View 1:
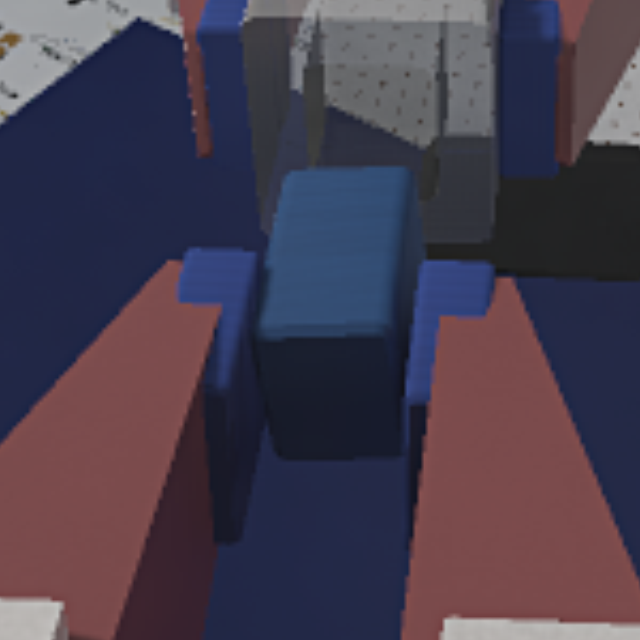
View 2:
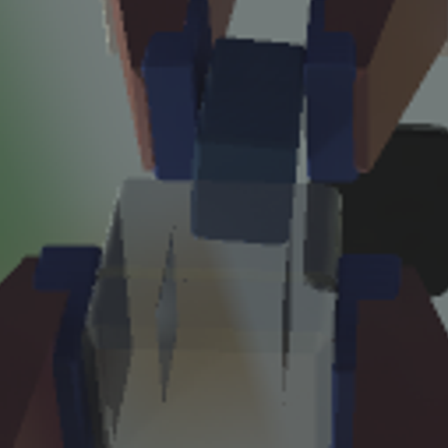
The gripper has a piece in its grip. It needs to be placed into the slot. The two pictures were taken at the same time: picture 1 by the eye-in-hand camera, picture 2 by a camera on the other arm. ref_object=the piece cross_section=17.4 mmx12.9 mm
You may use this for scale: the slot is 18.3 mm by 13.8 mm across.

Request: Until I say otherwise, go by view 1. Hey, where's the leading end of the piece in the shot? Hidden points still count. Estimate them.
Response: [359, 229]
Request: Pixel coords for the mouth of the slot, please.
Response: [372, 135]
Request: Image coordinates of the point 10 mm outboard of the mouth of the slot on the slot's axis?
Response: [361, 199]
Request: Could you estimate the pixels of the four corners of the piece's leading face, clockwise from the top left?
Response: [291, 171], [407, 166], [424, 285], [313, 289]
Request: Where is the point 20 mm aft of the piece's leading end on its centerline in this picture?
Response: [334, 381]
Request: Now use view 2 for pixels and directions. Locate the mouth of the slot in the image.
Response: [232, 277]
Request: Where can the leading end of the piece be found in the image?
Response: [242, 195]
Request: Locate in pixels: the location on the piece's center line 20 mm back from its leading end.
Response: [256, 98]
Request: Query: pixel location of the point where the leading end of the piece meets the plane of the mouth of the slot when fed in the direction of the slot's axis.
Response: [232, 265]
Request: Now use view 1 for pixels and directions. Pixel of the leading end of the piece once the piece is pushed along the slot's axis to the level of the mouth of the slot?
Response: [372, 149]
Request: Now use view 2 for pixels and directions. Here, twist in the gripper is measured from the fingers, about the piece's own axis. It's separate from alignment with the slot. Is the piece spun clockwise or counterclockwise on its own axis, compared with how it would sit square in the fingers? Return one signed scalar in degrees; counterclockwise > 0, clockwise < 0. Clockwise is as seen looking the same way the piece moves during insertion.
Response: 7
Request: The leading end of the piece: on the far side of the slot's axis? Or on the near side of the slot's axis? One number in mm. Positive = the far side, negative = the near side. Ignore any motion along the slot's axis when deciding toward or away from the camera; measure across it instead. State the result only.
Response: -1.9
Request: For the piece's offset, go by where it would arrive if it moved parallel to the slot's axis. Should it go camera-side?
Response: No.
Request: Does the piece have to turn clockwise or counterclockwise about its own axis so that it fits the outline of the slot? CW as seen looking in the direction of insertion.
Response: clockwise
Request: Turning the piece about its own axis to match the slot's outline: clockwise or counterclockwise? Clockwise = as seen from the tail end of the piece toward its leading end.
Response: clockwise
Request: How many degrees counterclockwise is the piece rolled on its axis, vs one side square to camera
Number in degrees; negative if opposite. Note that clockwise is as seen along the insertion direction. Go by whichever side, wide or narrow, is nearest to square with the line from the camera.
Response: -3
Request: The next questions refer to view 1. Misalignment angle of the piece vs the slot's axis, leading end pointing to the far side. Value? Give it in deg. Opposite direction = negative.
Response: 0
